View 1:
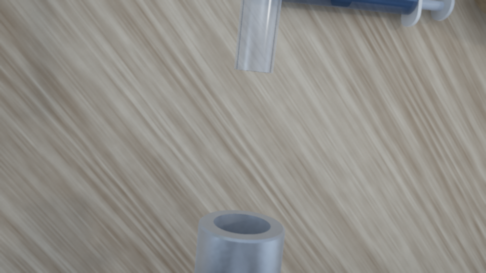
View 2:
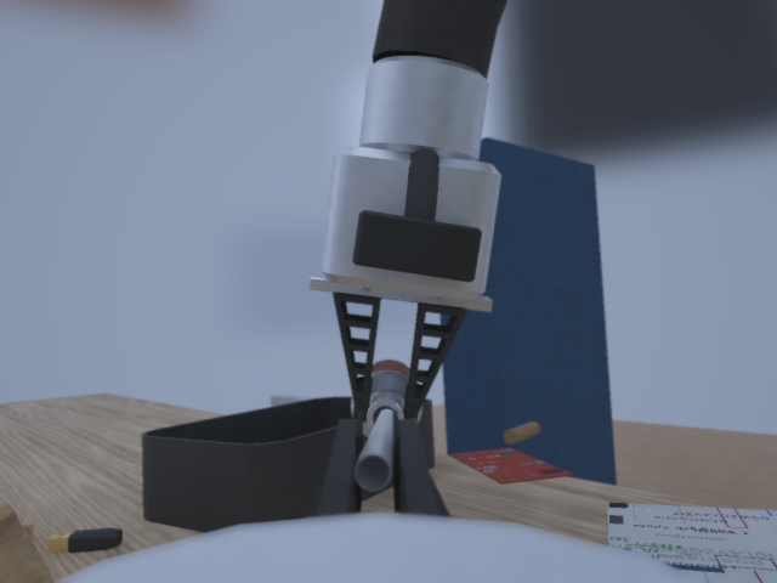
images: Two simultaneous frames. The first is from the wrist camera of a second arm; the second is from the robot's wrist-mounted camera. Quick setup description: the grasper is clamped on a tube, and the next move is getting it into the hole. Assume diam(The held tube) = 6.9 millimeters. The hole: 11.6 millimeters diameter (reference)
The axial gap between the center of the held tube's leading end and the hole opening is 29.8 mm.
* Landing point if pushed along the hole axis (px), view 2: [388, 406]
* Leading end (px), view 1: [253, 71]
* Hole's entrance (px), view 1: [242, 223]
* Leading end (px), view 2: [387, 417]
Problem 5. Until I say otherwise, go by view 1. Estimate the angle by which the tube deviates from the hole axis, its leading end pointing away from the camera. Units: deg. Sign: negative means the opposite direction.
+6
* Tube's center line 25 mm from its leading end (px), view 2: [386, 421]
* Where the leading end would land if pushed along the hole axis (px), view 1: [237, 233]
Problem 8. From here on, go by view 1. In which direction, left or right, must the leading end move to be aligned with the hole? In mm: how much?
0.6 mm right
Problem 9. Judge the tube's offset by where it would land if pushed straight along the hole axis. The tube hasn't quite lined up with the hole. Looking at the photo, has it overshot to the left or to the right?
It has overshot to the left.
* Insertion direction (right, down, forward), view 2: [0.02, 0.04, 1.00]
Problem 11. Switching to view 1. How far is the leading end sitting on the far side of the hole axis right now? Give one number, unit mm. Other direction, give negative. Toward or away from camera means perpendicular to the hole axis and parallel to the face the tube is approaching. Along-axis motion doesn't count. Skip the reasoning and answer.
-5.7
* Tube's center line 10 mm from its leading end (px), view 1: [259, 12]
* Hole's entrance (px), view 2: [385, 418]
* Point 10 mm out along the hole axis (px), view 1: [246, 174]
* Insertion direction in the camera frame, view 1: [-0.09, 0.99, 0.08]
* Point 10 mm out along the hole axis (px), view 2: [384, 422]
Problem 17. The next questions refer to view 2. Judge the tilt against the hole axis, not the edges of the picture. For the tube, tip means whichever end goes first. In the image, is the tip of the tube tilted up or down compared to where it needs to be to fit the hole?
down
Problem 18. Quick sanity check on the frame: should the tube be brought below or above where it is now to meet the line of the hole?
Below
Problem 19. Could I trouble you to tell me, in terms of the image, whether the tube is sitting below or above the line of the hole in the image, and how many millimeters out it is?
Above, 5.5 mm
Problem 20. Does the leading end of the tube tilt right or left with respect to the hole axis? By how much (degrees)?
0°
